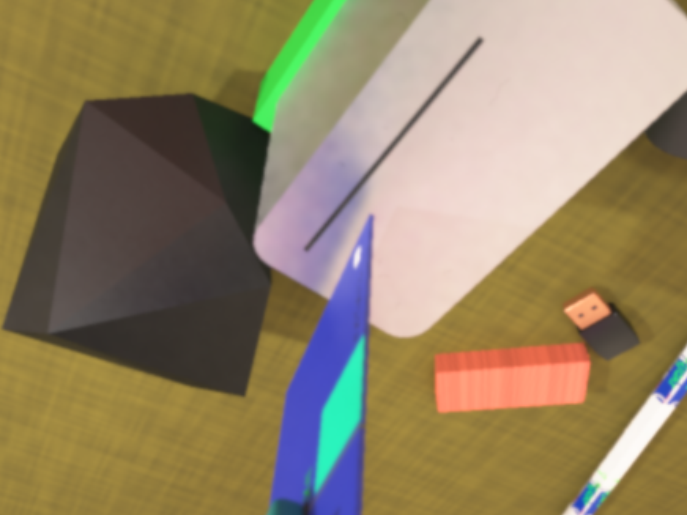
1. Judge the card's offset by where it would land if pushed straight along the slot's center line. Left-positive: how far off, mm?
11.9 mm
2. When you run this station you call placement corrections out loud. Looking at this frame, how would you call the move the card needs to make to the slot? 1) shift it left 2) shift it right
2
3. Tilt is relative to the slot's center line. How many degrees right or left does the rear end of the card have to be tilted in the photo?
2° right.
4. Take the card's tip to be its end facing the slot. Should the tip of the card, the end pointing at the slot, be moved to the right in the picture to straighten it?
No
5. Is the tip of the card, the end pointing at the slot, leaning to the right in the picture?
Yes
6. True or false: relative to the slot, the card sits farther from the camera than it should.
True
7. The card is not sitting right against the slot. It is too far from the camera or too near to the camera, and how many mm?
Too far from the camera, by 35.1 mm.
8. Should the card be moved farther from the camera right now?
No
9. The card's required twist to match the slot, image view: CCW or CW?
CW
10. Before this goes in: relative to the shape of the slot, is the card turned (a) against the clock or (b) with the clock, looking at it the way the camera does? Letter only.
a
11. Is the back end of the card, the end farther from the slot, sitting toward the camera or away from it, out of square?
Toward the camera
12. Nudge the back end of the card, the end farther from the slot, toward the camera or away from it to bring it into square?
Away from it
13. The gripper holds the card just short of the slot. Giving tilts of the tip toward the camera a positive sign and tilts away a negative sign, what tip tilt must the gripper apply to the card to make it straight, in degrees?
+2°
